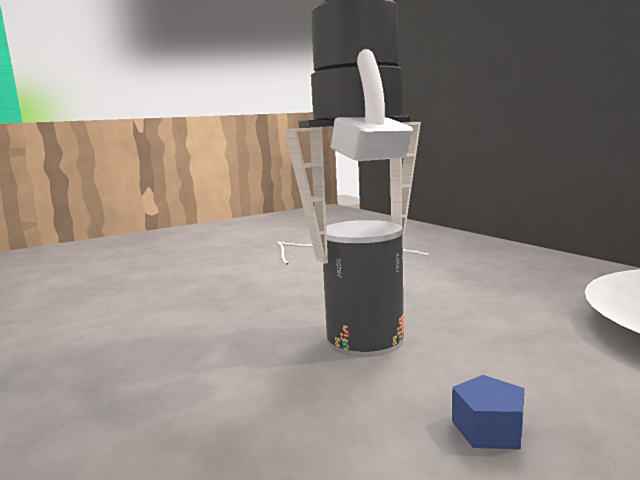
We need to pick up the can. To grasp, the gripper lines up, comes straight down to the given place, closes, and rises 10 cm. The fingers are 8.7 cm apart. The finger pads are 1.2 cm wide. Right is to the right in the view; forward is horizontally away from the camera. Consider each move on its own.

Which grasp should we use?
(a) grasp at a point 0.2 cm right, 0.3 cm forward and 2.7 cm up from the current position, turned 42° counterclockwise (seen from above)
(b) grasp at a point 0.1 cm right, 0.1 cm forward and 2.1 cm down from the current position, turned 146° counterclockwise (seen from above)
(b)
